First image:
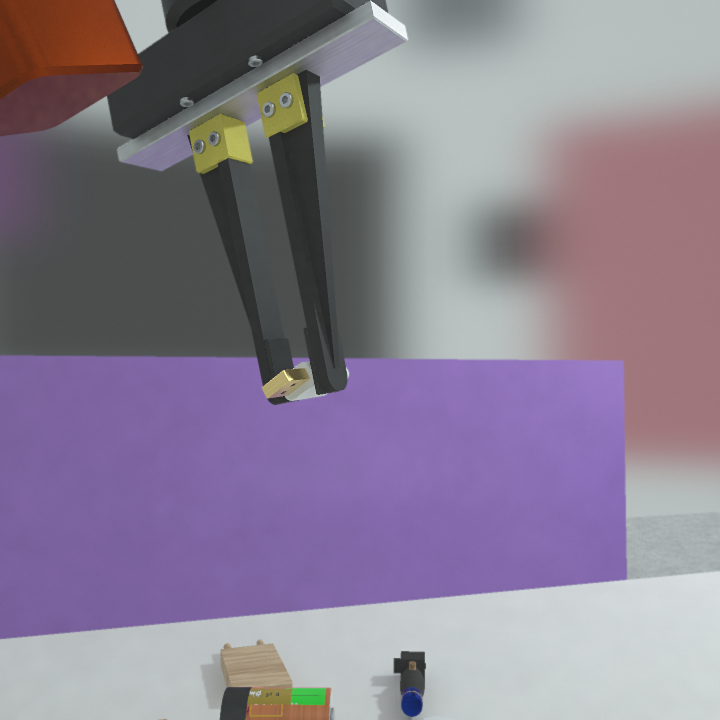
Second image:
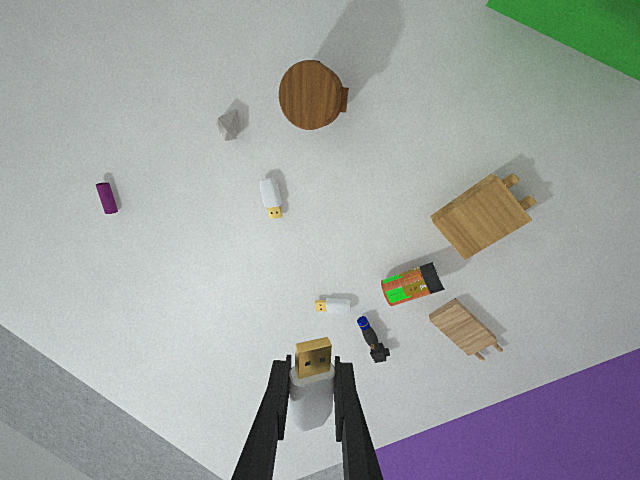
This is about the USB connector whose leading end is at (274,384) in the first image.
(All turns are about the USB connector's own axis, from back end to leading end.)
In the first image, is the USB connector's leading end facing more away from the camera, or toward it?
Toward
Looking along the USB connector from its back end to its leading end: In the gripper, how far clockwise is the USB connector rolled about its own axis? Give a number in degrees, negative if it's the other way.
+20
